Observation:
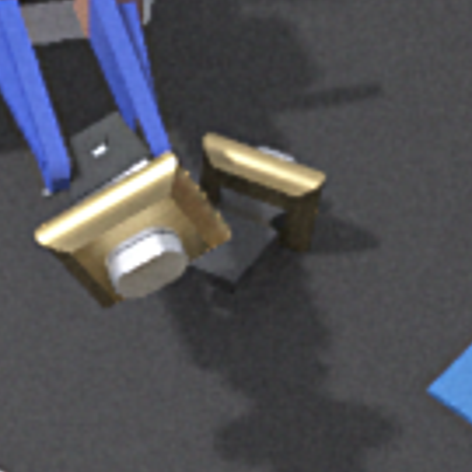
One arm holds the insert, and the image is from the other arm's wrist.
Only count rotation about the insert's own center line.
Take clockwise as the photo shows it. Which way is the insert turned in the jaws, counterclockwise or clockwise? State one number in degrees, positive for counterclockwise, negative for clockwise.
30

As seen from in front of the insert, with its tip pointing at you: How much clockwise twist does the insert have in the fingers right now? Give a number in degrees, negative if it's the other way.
-30

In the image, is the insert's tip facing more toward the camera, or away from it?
Toward

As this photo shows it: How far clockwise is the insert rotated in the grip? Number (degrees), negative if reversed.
-30
